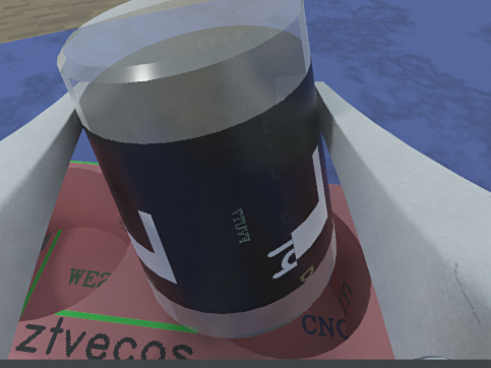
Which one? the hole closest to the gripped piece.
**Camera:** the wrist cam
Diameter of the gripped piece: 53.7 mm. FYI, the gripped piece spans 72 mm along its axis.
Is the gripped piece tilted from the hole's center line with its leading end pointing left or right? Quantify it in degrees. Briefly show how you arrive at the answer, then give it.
Leading end at (239, 246)
50 mm back along its center line: (199, 99)
If it were straight, that would be at (251, 107)
The difference has a component of 53.9 px left
At about 4.27 px/mm, that's 53.9 / 4.27 = 12.6 mm
Its tail end leans asin(12.6 / 50) = 15° that way, so its leading end points right
=> right, 15 degrees

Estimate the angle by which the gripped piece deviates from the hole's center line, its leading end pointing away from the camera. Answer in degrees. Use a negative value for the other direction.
-3

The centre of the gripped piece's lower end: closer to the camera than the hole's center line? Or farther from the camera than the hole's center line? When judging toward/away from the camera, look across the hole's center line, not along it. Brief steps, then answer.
Leading end at (239, 246), hole at (273, 255)
Gap along the axis ≈ 6.5 mm
Pushed straight in, it lands at (238, 260)
Its miss has a component of 11.5 px closer to the camera
Scale that way ≈ 3.01 px/mm
Offset = 11.5 / 3.01 = 3.8 mm
=> closer

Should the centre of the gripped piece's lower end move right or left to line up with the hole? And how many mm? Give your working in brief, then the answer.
Leading end at (239, 246), hole at (273, 255)
Gap along the axis ≈ 6.5 mm
Pushed straight in, it lands at (238, 260)
Its miss has a component of 34.3 px left
Scale that way ≈ 3.42 px/mm
Offset = 34.3 / 3.42 = 10.0 mm
=> right, 10.0 mm

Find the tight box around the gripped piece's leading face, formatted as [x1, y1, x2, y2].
[157, 185, 329, 333]

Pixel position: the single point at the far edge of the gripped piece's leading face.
(250, 185)
